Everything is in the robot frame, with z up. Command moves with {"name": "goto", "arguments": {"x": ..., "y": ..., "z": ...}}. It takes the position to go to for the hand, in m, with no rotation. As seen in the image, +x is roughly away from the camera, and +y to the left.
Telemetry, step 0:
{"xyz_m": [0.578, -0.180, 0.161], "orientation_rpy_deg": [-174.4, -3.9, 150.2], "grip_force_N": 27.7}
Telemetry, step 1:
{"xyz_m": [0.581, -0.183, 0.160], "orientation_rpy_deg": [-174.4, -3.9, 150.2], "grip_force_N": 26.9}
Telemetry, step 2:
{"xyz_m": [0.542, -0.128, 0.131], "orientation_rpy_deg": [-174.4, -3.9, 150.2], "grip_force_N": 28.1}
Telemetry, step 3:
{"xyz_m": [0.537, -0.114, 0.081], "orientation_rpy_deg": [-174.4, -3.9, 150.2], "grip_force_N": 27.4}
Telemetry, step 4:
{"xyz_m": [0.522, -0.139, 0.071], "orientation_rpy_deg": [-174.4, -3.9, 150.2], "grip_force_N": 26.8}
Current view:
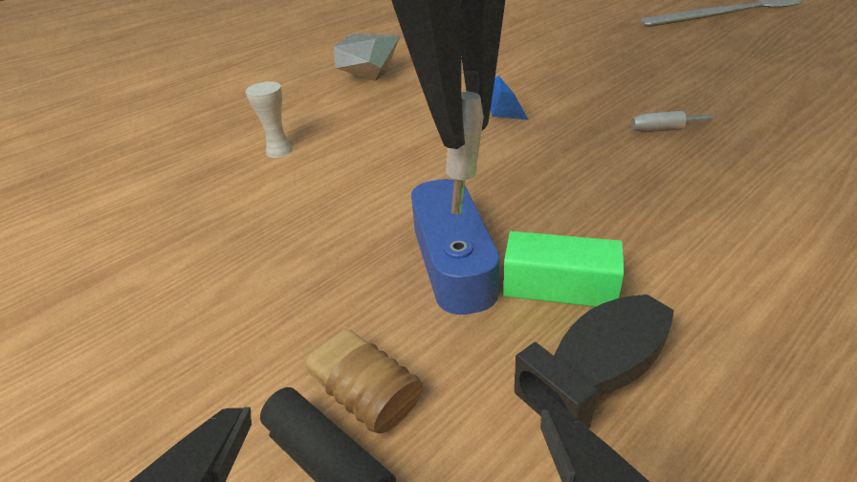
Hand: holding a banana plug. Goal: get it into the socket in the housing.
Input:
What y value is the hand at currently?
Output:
-0.139 m

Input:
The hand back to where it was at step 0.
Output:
{"name": "goto", "arguments": {"x": 0.578, "y": -0.180, "z": 0.161}}

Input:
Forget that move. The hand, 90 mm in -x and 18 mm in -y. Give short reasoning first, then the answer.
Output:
Now at [0.522, -0.139, 0.071]
Move by [-0.090, -0.018, 0.000]
x: 0.522 - 0.090 = 0.432
y: -0.139 - 0.018 = -0.157
z: 0.071 + 0.000 = 0.071
Answer: {"name": "goto", "arguments": {"x": 0.432, "y": -0.157, "z": 0.071}}
